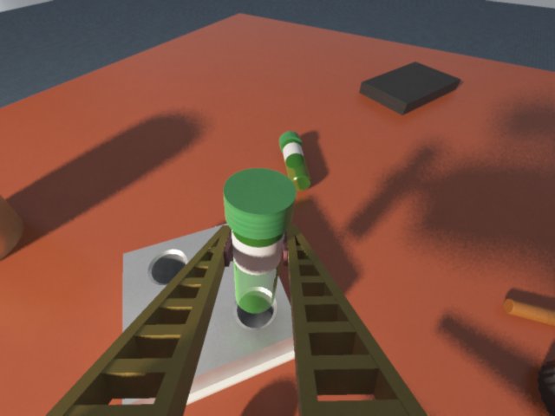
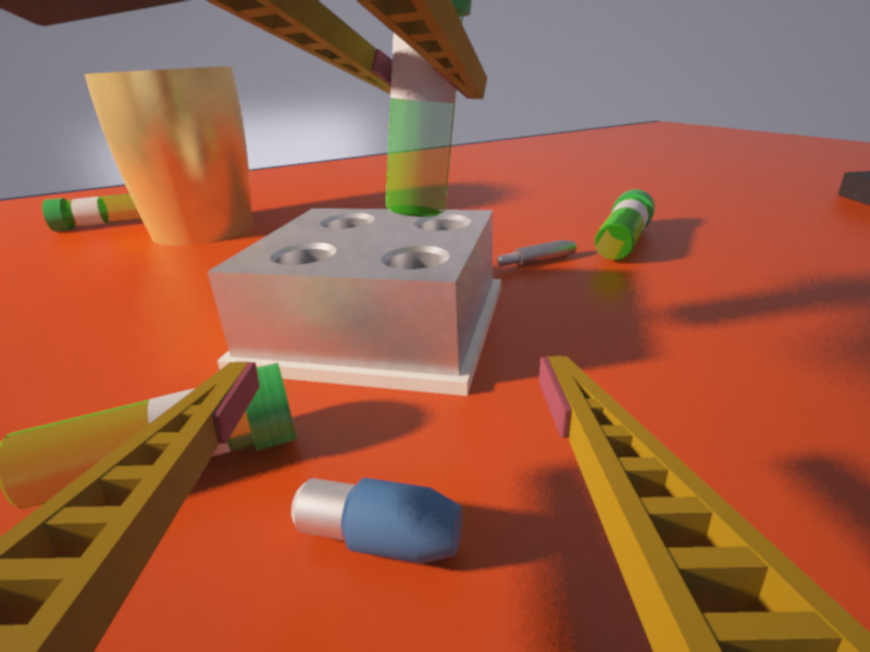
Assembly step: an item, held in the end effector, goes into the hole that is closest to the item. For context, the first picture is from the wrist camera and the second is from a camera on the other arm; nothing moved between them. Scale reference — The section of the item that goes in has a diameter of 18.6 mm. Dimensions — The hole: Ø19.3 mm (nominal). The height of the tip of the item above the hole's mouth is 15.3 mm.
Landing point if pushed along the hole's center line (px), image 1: (257, 306)
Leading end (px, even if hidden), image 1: (255, 295)
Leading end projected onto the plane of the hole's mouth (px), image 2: (418, 257)
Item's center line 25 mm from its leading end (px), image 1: (256, 264)
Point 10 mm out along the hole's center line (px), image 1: (253, 300)
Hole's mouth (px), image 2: (415, 256)
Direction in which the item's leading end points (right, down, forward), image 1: [-0.08, 0.73, 0.68]
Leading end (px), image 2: (415, 210)
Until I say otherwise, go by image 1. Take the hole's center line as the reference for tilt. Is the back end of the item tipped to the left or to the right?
right
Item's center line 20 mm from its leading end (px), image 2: (420, 143)
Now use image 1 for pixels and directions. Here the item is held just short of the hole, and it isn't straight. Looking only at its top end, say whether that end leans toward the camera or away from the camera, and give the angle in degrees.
Away from the camera, 5°
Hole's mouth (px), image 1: (255, 307)
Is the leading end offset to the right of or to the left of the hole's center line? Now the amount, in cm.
0.13 cm right
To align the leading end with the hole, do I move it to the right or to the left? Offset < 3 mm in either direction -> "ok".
ok
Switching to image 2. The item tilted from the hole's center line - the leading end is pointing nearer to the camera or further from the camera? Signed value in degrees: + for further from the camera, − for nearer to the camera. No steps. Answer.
-2
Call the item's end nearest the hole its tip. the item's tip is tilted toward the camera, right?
yes
